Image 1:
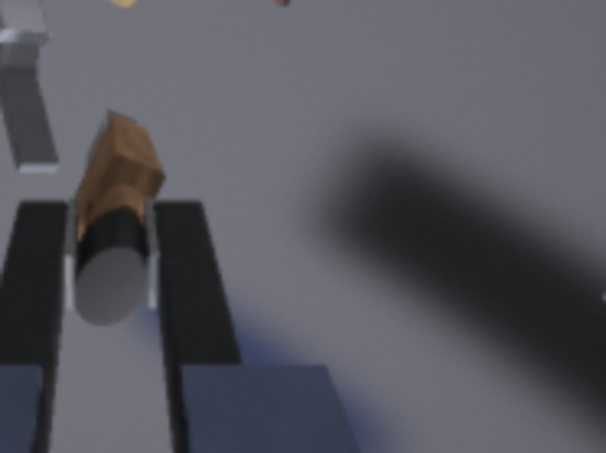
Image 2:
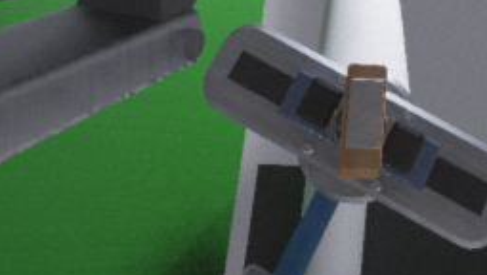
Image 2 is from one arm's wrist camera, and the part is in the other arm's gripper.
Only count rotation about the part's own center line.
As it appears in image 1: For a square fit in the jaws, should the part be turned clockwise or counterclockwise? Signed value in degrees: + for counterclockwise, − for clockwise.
24
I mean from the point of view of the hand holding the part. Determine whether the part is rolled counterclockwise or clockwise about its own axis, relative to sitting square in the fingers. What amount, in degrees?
Clockwise, 24°
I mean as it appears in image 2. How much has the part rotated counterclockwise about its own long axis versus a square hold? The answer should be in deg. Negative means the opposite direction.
24
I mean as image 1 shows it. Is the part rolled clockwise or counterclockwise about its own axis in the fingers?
Clockwise
